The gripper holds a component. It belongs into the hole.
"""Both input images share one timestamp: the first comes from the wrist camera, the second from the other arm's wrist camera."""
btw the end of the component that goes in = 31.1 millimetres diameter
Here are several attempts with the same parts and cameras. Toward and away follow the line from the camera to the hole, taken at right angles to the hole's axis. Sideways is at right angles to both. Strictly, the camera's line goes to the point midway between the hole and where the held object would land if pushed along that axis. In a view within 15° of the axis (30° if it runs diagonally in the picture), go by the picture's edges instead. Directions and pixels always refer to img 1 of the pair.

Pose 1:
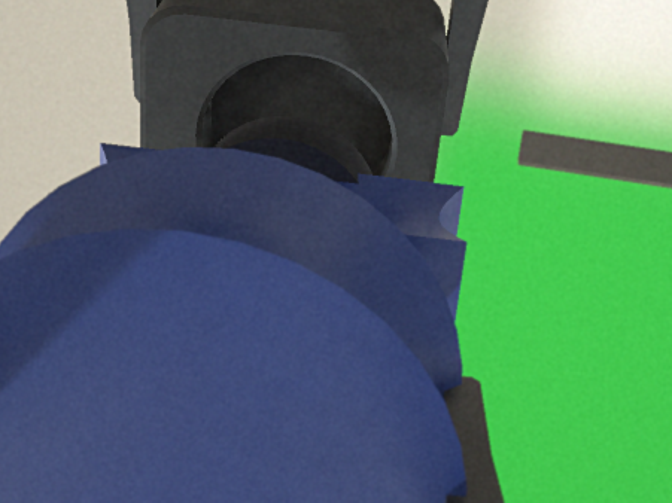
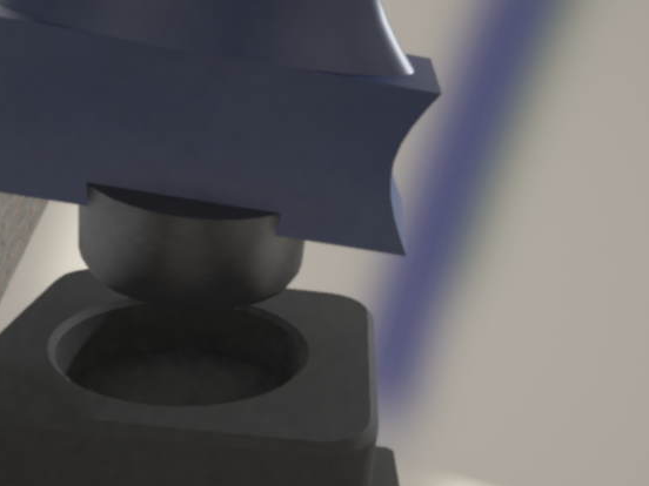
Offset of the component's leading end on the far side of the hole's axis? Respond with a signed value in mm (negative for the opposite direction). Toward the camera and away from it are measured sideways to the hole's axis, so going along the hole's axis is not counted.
5
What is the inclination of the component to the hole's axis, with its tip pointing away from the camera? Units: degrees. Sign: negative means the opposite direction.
7
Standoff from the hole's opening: 11 mm

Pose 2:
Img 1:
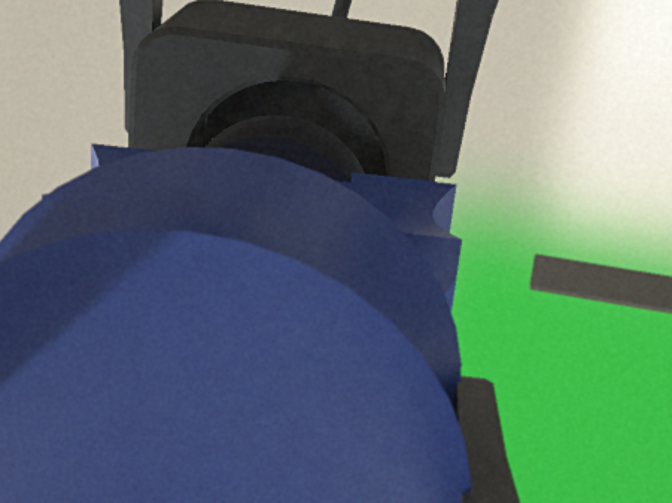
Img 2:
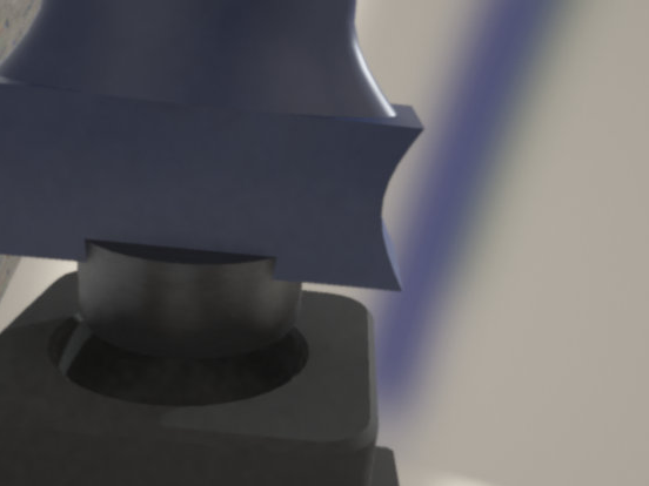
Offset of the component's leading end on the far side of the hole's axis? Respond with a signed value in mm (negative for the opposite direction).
3
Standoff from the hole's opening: 3 mm
